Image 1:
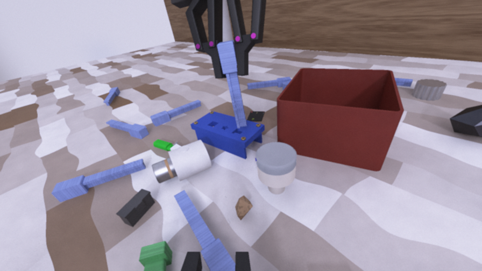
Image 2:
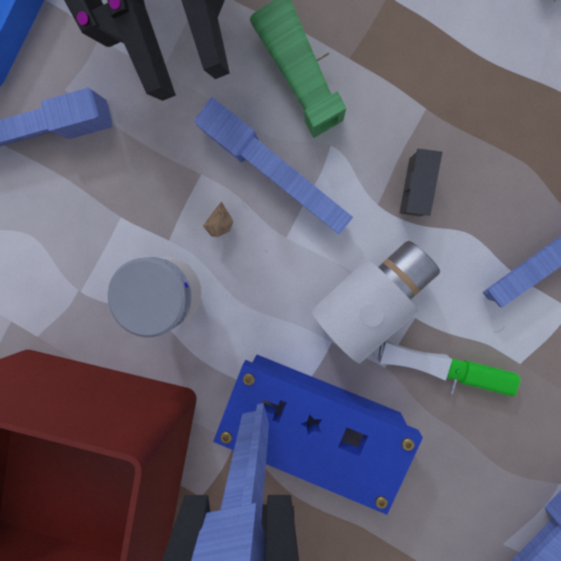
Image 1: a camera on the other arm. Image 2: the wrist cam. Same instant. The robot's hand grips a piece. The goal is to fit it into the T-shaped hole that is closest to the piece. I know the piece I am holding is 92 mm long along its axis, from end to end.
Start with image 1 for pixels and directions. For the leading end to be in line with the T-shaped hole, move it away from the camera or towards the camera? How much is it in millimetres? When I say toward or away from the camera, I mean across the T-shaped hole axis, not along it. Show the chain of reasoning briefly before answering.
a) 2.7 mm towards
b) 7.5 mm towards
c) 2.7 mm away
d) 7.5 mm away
Image 1: leading end at (242, 125), T-shaped hole at (237, 131)
Image 2: leading end at (254, 416), T-shaped hole at (272, 408)
Let g be the gap along the axis, d the offset away from image 1's camera, and s the offset to the right in image 1
s ≈ 6.4 mm
In image 1 it looks 6.4 mm out along the axis: 0.84 g + 0.54 d - 0.01 s = 6.4
In image 2 it looks -6.8 mm across the axis (right is positive): 0.56 d - 0.83 s = -6.8
Solving: g = 9.4 mm, d = -2.7 mm
Answer: c
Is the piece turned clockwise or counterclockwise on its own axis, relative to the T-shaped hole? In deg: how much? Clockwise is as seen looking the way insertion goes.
Counterclockwise, 34 degrees
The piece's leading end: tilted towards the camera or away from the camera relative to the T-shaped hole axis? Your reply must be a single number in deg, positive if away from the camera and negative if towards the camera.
-4
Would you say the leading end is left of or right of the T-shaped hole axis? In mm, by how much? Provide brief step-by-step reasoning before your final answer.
Leading end at (242, 125), T-shaped hole at (237, 131)
Gap along the axis ≈ 9.4 mm
Pushed straight in, it lands at (243, 132)
Its miss has a component of 5.2 px right
Scale that way ≈ 0.82 px/mm
Offset = 5.2 / 0.82 = 6.3 mm
Answer: Right, 6.3 mm
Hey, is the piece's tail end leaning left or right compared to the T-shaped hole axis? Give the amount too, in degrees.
Left, 3 degrees
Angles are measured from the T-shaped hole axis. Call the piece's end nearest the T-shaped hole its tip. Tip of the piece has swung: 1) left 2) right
2
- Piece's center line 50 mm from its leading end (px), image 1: (234, 84)
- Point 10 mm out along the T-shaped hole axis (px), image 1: (236, 124)
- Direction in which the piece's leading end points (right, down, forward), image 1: [0.18, 0.85, 0.50]
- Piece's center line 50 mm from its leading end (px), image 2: (242, 494)
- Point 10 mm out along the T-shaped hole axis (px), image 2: (269, 418)
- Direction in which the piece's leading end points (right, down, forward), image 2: [0.01, -0.14, 0.99]
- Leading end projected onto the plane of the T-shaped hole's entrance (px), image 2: (257, 407)
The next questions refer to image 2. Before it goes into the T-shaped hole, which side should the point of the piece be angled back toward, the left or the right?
It should be angled back toward the right.
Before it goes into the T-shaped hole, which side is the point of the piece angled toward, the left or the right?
It's angled toward the left.
